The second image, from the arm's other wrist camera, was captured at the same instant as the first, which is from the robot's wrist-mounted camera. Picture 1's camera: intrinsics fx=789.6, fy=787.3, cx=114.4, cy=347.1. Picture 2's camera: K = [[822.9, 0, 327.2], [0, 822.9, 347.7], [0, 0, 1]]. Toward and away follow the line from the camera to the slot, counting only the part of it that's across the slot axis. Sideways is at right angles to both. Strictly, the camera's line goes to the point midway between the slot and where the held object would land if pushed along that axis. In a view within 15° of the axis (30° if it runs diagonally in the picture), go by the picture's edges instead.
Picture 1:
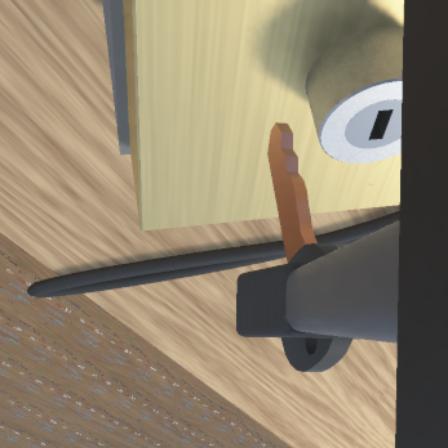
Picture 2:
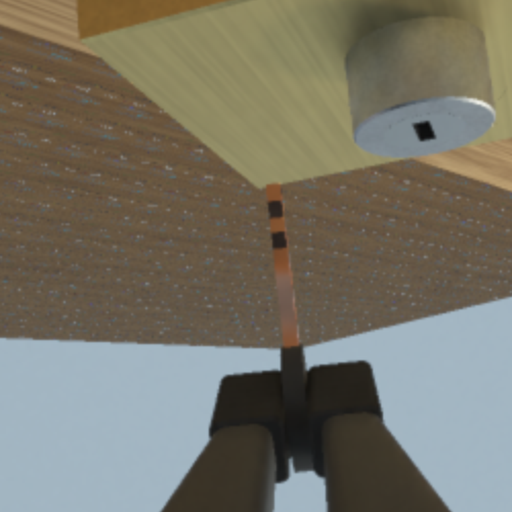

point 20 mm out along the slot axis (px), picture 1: (406, 209)
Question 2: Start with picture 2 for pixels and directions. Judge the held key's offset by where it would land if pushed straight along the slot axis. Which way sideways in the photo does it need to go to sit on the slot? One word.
right
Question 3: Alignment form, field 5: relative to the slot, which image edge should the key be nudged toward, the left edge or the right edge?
Right edge
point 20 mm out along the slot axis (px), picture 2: (439, 248)
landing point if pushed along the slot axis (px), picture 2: (268, 132)
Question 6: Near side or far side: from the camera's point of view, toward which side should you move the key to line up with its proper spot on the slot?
Far side
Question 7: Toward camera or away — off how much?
7.5 mm toward the camera.
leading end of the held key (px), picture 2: (273, 185)
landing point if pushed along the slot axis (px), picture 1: (270, 89)
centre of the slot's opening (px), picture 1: (380, 124)
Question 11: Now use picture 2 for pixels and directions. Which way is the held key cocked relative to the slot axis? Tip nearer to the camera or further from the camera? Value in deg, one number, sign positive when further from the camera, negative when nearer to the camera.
-5
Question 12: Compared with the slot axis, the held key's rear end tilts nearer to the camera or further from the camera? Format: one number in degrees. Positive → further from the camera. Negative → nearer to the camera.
5
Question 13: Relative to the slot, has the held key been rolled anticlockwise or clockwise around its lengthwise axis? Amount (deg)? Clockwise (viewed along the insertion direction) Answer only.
clockwise, 15°
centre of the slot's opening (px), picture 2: (424, 131)
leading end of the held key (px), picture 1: (279, 127)
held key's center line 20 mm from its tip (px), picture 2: (288, 312)
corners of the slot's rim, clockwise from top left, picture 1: (378, 110), (393, 109), (382, 138), (368, 140)
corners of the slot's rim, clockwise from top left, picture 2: (411, 123), (429, 120), (436, 138), (420, 141)
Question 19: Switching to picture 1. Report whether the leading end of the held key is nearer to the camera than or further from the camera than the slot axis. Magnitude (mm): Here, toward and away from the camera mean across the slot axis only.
nearer, 19.8 mm
